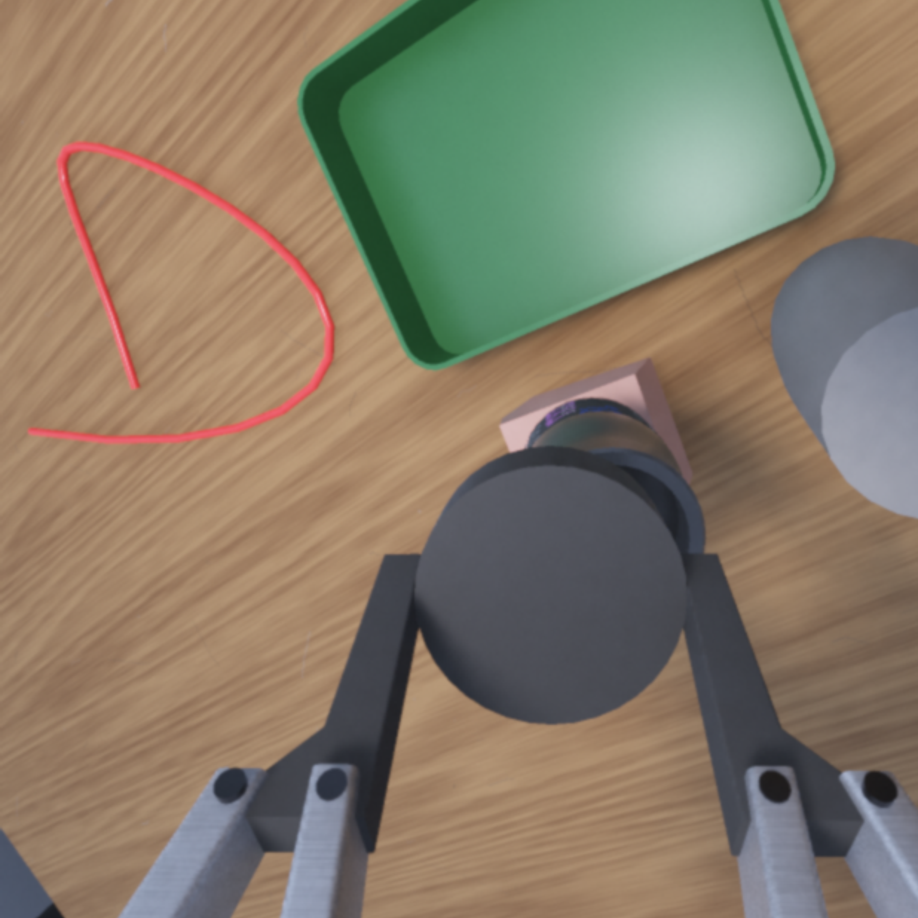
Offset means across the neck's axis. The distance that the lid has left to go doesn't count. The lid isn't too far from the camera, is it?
No, it isn't.
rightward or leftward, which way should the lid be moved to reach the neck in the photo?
rightward
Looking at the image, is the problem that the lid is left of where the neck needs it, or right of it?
It's left of it.
